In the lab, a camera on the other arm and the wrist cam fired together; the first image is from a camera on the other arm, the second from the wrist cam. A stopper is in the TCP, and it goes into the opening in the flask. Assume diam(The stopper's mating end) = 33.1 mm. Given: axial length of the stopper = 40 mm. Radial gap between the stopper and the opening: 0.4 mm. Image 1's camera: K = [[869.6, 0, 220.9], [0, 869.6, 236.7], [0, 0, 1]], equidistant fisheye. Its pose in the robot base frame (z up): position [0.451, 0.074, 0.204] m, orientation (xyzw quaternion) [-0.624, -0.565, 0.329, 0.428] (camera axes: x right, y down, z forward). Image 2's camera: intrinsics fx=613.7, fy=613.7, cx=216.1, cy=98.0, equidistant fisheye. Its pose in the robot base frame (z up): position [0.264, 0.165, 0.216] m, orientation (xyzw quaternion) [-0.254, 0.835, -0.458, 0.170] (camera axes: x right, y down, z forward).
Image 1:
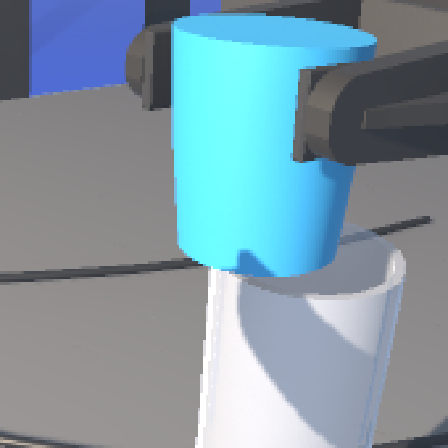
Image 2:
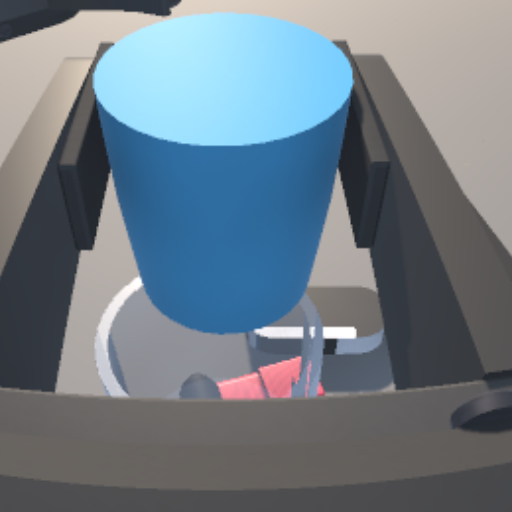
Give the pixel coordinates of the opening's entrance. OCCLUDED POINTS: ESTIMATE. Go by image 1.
x=309, y=253
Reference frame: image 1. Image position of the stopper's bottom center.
x=257, y=242
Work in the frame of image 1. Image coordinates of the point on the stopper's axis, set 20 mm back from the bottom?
x=266, y=138
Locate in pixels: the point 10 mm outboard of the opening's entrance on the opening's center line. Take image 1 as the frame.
x=315, y=205
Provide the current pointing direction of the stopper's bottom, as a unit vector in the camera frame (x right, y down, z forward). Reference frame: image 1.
[-0.06, 0.92, 0.38]
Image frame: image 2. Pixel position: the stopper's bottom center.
x=225, y=266
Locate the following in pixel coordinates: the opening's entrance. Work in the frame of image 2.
x=208, y=336
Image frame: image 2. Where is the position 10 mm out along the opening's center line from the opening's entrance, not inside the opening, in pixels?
x=204, y=298
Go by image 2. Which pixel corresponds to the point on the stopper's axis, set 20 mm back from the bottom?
x=224, y=179
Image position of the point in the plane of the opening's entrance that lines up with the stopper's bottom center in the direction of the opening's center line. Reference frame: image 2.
x=226, y=281
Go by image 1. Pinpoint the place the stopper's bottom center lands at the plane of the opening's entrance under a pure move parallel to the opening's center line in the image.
x=255, y=263
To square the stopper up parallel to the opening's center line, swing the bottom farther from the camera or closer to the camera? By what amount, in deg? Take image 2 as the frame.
1° closer
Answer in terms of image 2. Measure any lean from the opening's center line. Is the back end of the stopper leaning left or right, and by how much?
Right, 2°
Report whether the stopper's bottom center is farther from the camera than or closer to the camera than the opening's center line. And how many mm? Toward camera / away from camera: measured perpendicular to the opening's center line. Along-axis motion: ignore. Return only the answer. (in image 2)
11.9 mm farther
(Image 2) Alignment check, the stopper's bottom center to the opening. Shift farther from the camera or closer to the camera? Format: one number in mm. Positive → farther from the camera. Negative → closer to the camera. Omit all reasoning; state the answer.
-11.9
